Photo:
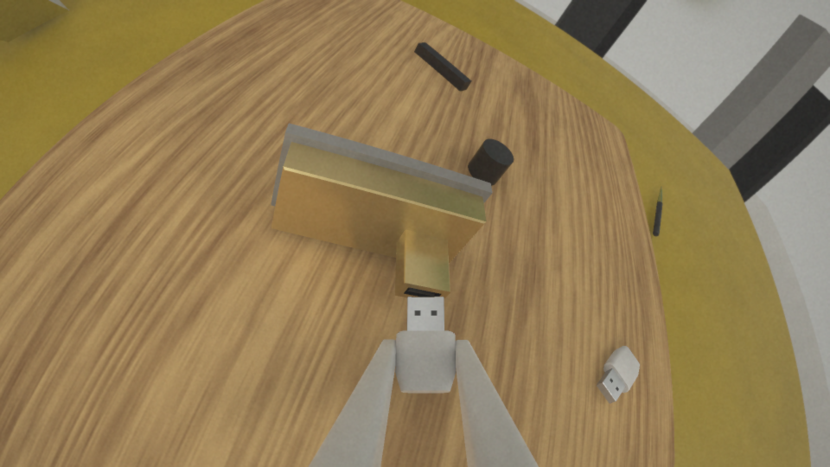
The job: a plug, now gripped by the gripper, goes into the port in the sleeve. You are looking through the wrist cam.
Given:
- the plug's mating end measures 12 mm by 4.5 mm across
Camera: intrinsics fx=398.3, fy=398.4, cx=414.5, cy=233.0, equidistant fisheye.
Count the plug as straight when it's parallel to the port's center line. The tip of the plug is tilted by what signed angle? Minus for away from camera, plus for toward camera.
+6.6°
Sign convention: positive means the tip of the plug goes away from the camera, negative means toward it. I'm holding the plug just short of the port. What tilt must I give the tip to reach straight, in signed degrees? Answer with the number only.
6.6
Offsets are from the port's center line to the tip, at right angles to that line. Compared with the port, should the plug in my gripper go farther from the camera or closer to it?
It should go farther from the camera.
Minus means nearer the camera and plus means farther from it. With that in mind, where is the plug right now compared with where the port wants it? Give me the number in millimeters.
-1.9 mm
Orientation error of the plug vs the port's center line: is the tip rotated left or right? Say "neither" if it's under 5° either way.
neither
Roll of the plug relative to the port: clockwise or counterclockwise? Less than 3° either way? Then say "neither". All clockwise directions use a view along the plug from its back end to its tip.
counterclockwise
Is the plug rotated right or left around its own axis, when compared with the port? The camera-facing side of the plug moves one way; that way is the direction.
left
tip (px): (425, 299)
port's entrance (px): (422, 293)
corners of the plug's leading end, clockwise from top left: (407, 296), (444, 296), (443, 301), (407, 301)
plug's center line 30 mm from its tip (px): (425, 388)
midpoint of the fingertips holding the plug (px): (425, 347)
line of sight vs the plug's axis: 69.2°
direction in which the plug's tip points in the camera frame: [0.01, -0.86, 0.50]
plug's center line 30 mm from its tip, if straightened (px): (426, 386)
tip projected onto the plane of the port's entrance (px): (425, 291)
